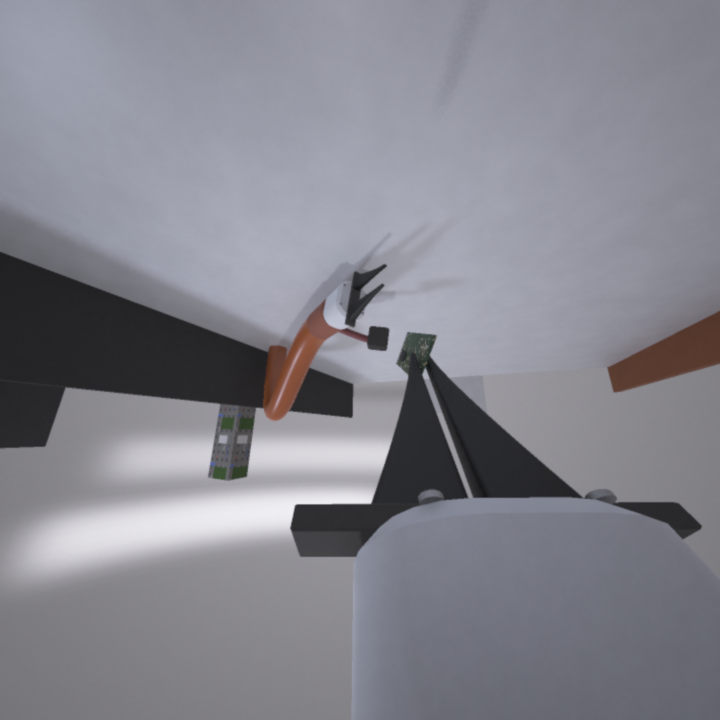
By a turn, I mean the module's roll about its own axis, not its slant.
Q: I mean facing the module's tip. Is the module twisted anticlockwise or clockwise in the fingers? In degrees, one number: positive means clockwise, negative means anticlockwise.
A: -19
